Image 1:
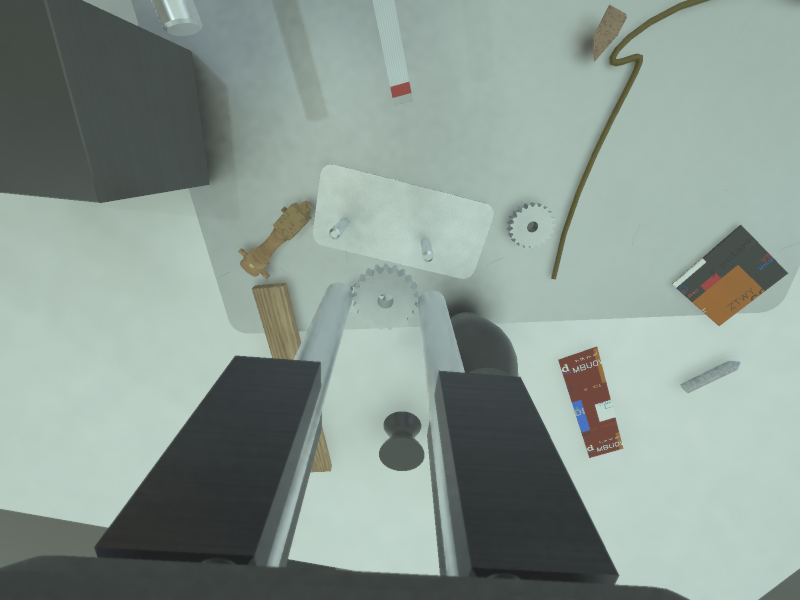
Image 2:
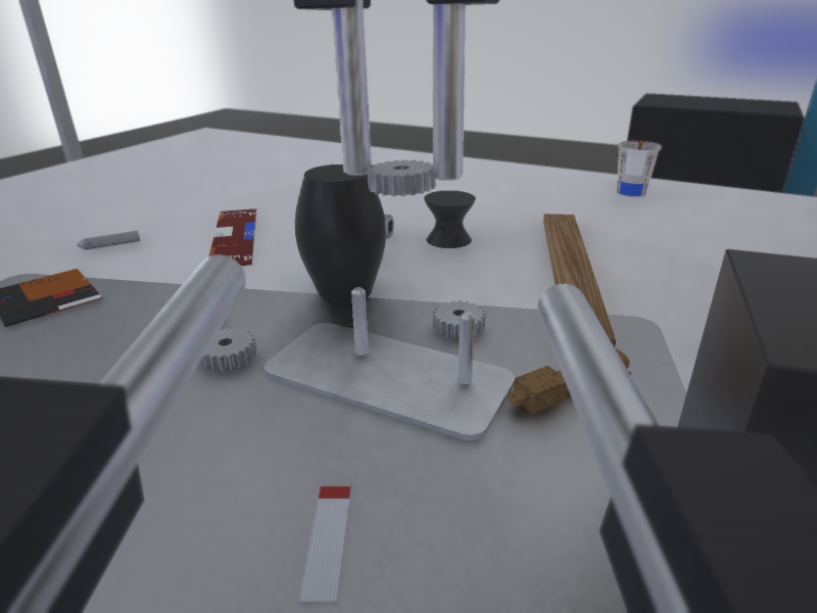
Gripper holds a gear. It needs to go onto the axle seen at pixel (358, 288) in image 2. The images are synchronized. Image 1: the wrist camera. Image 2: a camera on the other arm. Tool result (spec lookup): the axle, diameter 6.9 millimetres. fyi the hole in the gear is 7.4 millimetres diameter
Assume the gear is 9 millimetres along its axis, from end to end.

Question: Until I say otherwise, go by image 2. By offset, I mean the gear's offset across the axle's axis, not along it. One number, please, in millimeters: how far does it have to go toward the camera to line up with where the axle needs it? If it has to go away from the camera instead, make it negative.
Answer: -3.9 mm
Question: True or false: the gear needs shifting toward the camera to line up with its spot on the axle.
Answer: False
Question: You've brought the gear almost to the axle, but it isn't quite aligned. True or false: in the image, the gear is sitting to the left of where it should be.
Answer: False
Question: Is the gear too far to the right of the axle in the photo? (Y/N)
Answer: Y
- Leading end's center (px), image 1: (385, 293)
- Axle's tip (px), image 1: (428, 257)
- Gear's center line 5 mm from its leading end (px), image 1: (385, 298)
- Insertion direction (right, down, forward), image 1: [0.03, -0.42, 0.90]
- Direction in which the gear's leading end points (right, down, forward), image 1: [0.00, -0.44, 0.90]
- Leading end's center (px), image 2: (402, 186)
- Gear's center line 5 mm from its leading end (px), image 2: (401, 175)
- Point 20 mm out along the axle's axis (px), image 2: (355, 251)
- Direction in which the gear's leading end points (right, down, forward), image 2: [0.03, 0.89, 0.46]
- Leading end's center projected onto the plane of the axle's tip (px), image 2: (404, 290)
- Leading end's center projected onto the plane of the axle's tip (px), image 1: (390, 261)
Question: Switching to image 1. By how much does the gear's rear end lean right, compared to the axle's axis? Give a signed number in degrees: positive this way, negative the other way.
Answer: 2
